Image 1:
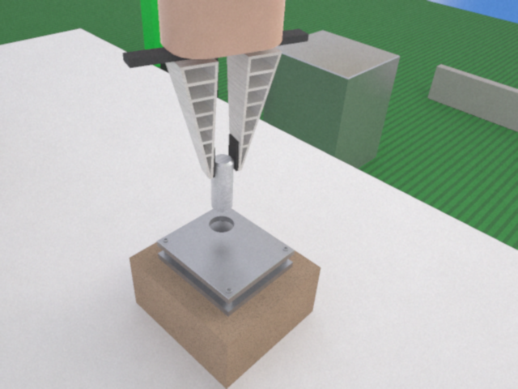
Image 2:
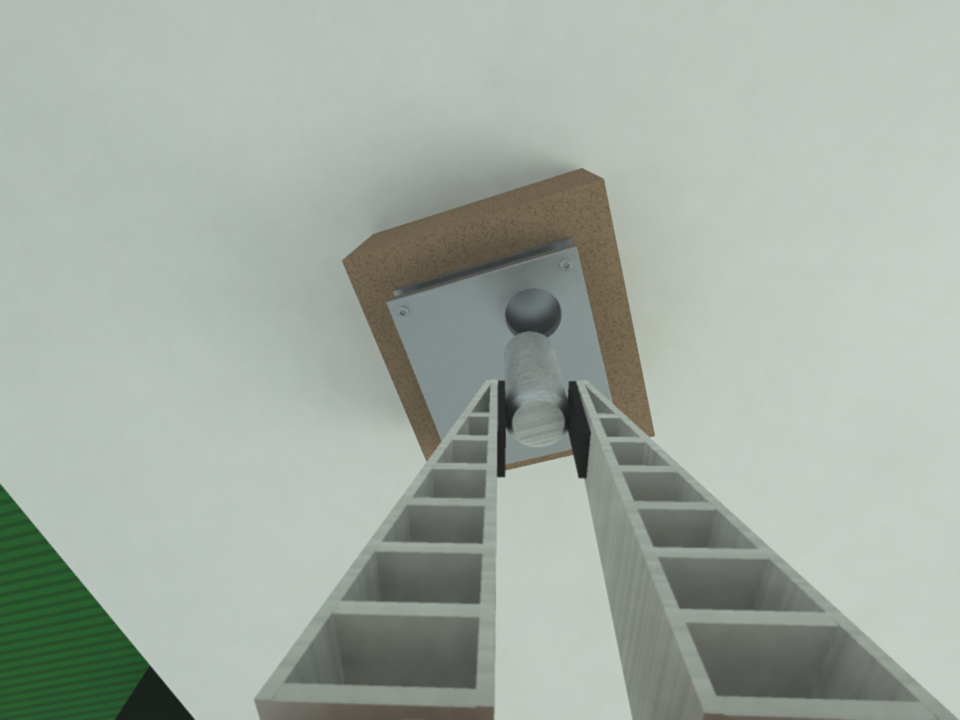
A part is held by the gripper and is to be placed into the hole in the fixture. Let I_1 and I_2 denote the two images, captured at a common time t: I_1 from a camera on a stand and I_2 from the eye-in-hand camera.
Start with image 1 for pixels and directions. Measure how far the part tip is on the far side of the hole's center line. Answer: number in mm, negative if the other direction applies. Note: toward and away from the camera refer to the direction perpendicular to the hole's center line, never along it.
-6.2
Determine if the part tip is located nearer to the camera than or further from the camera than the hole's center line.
nearer
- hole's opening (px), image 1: (221, 224)
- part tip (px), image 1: (221, 206)
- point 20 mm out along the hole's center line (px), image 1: (221, 206)
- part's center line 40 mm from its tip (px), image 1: (222, 167)
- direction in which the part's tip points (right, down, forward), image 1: [-0.05, 0.80, 0.60]
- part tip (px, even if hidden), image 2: (529, 353)
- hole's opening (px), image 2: (533, 315)
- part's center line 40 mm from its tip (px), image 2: (536, 408)
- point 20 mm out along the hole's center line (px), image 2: (536, 333)
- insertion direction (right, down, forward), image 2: [0.04, -0.42, 0.91]
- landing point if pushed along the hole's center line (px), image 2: (526, 328)
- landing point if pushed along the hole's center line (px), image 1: (221, 228)
